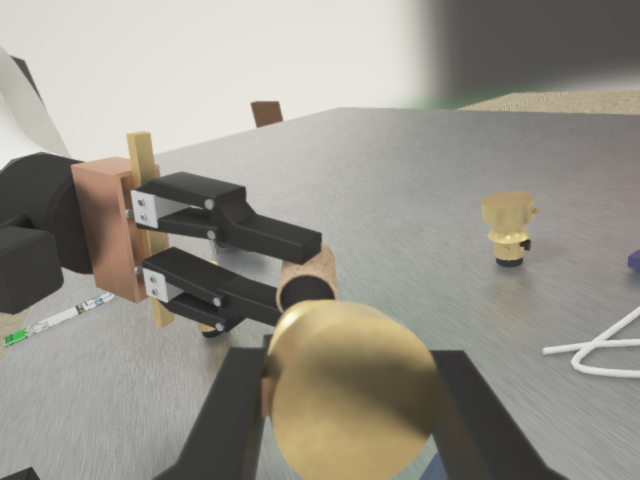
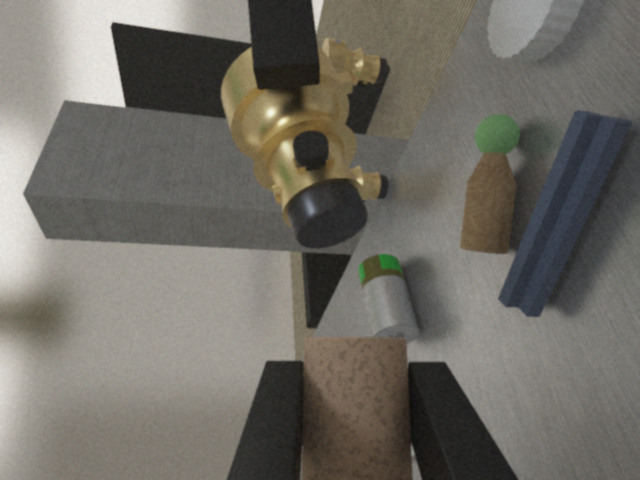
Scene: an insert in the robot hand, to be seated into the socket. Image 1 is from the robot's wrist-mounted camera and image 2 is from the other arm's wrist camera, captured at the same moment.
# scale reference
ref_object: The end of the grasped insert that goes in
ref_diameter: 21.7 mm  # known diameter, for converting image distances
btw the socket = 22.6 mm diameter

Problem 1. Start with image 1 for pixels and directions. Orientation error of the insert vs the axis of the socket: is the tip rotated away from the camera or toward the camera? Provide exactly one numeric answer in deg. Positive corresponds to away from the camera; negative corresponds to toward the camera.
18.9
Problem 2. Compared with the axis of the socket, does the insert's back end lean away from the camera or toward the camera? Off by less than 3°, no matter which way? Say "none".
toward
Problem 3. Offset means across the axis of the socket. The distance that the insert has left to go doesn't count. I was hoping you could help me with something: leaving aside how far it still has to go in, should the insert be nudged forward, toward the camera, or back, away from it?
back
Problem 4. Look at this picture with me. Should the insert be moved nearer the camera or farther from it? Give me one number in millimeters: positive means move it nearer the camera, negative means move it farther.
-5.7 mm
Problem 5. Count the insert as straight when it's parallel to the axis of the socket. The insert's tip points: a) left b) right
a
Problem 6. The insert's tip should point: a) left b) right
b
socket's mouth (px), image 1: (307, 299)
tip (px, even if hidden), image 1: (305, 329)
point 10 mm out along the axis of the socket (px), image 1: (306, 312)
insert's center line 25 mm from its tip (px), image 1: (323, 353)
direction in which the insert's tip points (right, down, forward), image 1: [-0.25, -0.07, 0.97]
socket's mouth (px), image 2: (354, 338)
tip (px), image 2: (332, 228)
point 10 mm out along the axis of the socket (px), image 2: (354, 299)
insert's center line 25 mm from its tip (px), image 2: (306, 162)
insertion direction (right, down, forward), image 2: [-0.01, 0.97, -0.26]
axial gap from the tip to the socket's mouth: 29.7 mm
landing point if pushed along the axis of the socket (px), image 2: (332, 338)
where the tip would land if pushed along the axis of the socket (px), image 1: (307, 288)
